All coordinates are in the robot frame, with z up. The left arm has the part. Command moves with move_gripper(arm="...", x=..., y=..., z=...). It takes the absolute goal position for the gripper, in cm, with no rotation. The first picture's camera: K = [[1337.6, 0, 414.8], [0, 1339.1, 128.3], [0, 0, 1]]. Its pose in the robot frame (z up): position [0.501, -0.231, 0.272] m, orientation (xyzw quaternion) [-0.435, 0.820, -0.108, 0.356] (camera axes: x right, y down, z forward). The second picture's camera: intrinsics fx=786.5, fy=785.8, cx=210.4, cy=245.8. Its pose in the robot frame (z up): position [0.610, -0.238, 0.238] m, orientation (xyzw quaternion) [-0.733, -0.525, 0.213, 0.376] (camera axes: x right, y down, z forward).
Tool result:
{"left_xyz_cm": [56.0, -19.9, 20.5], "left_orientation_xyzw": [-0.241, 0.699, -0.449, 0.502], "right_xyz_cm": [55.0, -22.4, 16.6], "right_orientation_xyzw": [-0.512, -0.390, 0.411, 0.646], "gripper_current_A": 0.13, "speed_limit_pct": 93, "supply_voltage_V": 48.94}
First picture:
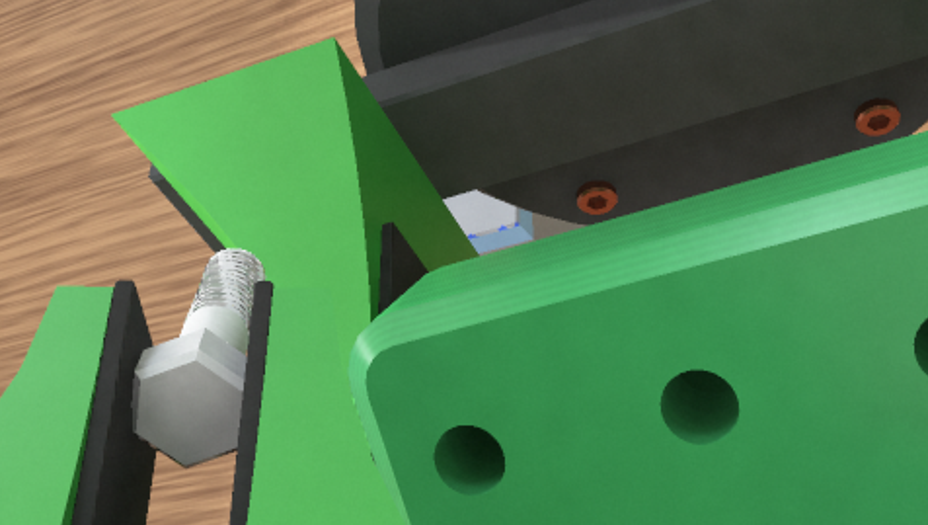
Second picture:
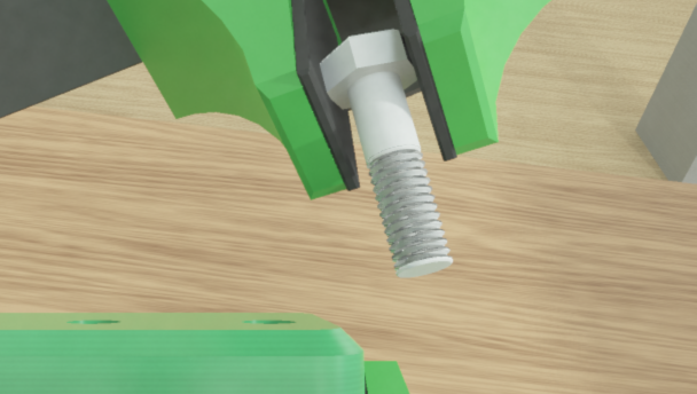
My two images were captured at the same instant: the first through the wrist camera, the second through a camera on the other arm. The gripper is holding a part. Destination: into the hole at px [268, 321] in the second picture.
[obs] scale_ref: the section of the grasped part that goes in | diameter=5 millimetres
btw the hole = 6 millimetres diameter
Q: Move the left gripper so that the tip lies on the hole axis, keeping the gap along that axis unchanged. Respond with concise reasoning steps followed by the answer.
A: Now at [56.0, -19.9, 20.5]
Move by [-1.8, -0.4, -1.4]
x: 56.0 - 1.8 = 54.2
y: -19.9 - 0.4 = -20.3
z: 20.5 - 1.4 = 19.1
Answer: move_gripper(arm="left", x=54.2, y=-20.3, z=19.1)

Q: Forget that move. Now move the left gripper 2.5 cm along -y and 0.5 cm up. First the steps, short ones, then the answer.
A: Now at [56.0, -19.9, 20.5]
Move by [0.0, -2.5, 0.5]
x: 56.0 + 0.0 = 56.0
y: -19.9 - 2.5 = -22.4
z: 20.5 + 0.5 = 21.0
Answer: move_gripper(arm="left", x=56.0, y=-22.4, z=21.0)
